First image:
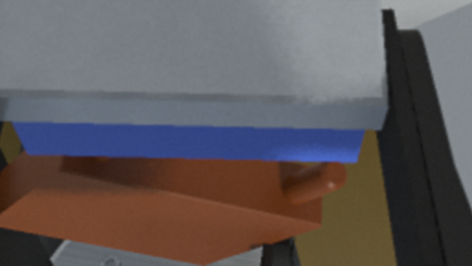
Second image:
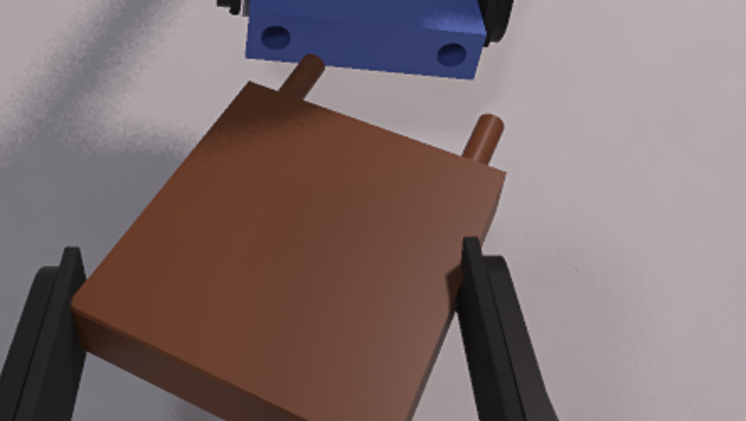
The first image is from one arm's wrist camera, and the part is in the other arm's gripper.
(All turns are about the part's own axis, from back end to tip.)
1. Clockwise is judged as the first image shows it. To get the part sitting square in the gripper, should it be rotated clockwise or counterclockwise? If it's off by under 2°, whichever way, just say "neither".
clockwise

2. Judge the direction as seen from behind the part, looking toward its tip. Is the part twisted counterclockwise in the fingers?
no

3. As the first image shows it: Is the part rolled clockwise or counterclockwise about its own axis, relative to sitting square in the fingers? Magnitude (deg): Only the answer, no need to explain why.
counterclockwise, 4°

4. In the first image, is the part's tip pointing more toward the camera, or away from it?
toward
